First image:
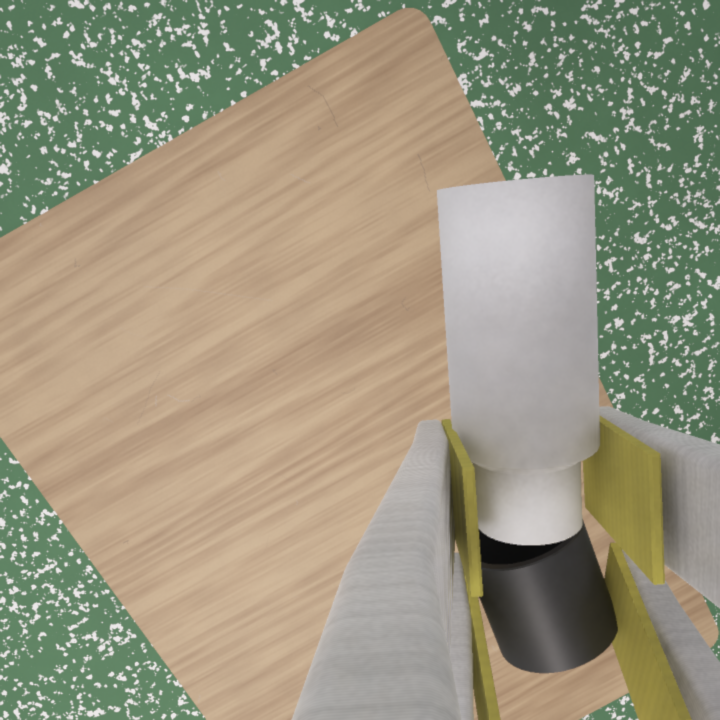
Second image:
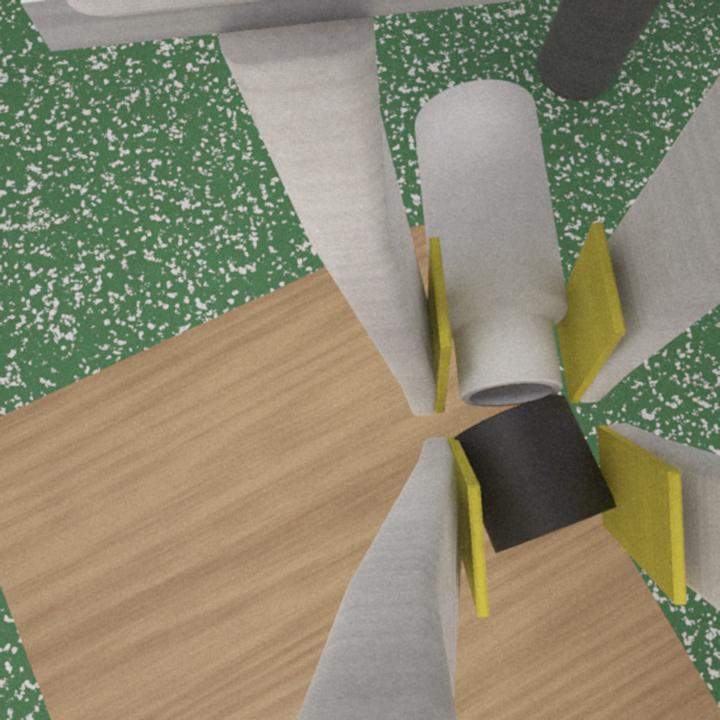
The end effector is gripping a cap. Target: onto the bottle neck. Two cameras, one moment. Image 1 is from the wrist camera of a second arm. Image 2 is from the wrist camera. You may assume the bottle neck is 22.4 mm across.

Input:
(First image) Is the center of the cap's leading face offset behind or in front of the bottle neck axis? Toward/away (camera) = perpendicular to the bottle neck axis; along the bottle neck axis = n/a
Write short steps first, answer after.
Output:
The first image: leading end at x=520, y=533, bottle neck at x=528, y=522
The second image: leading end at x=506, y=420, bottle neck at x=510, y=394
Let g be the gap along the axis, d the offset away from the first image's camera, and s the offset to the right in the first image
s ≈ -1.8 mm
In the first image it looks 2.4 mm out along the axis: 0.91 g - 0.41 d = 2.4
In the second image it looks 5.7 mm out along the axis: 0.97 g + 0.24 d - 0.01 s = 5.7
Solving: g = 4.7 mm, d = 4.6 mm
=> Behind

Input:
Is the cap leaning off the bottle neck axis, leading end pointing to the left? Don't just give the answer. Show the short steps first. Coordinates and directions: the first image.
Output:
Leading end at x=520, y=533
20 mm back along its center line: x=549, y=609
If it were straight, that would be at x=524, y=614
The difference has a component of 25.3 px to the right
At about 4.51 px/mm, that's 25.3 / 4.51 = 5.6 mm
Its back end leans asin(5.6 / 20) = 16° that way, so its leading end points to the left
=> Yes
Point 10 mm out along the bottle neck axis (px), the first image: x=530, y=565
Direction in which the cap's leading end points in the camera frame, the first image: [-0.37, -0.91, -0.18]
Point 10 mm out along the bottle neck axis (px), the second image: x=516, y=439
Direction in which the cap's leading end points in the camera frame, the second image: [-0.35, -0.89, 0.30]
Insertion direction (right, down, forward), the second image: [-0.06, -0.95, 0.30]
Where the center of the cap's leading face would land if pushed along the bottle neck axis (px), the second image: x=504, y=400
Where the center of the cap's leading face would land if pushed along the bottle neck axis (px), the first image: x=519, y=513
